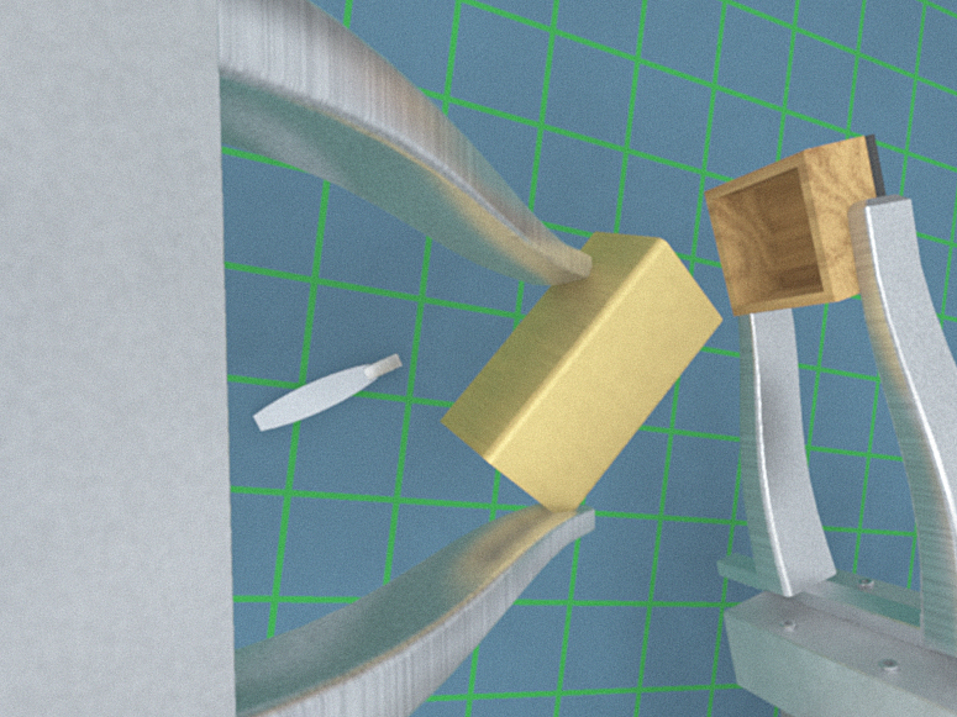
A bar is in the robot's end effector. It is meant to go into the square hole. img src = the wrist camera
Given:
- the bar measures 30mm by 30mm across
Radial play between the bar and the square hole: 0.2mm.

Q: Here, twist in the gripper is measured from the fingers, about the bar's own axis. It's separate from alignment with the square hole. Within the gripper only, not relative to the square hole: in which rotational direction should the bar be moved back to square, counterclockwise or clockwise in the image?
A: Counterclockwise

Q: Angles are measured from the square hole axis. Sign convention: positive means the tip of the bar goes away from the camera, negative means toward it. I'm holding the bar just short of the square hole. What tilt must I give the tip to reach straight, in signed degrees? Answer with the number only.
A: 11

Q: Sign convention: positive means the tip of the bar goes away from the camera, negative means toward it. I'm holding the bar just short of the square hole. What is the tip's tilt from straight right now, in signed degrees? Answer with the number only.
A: -11

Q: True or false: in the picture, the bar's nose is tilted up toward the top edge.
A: True

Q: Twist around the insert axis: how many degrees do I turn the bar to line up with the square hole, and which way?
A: 15°, counterclockwise

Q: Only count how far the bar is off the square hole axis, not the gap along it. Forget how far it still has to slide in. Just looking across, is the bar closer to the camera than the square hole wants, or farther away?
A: farther away
